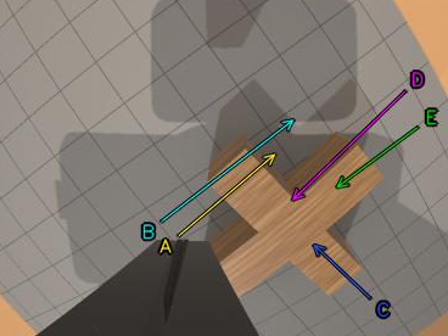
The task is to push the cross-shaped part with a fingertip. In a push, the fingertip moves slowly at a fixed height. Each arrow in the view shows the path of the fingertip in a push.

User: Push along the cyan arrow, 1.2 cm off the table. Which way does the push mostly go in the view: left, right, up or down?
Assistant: right

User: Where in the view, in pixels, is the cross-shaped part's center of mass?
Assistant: (286, 217)

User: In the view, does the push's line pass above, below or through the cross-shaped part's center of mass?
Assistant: Above it

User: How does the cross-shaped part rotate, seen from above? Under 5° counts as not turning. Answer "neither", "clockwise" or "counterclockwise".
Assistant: clockwise
